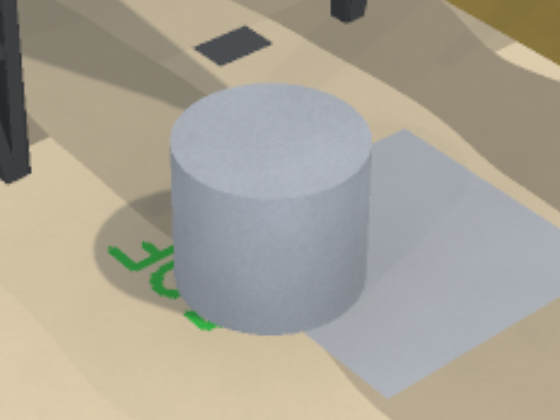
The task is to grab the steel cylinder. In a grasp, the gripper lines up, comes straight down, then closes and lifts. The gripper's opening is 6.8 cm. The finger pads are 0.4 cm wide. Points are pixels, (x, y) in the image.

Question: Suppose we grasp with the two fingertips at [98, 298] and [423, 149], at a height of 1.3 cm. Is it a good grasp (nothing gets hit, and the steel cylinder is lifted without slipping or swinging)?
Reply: Yes
